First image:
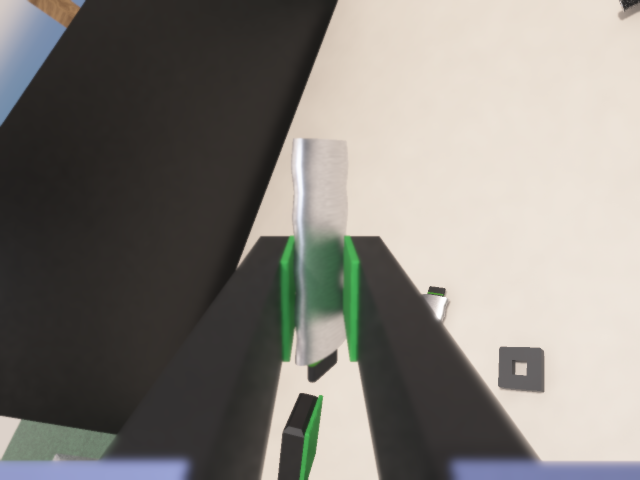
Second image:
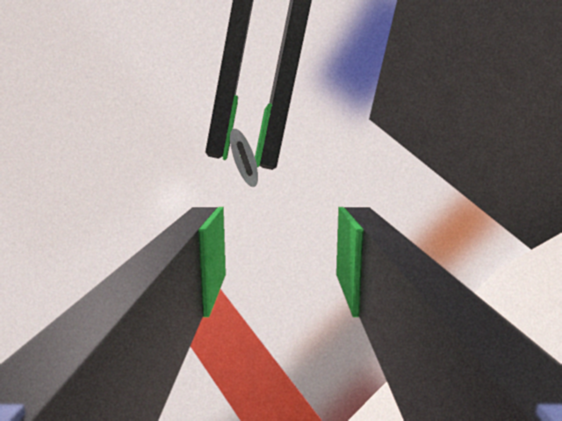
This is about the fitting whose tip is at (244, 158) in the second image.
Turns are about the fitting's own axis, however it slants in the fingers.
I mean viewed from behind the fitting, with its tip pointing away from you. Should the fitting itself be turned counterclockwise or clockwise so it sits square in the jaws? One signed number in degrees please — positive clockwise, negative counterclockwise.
-31
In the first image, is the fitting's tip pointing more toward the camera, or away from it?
Away
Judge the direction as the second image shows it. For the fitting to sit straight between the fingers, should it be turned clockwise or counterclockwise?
Clockwise
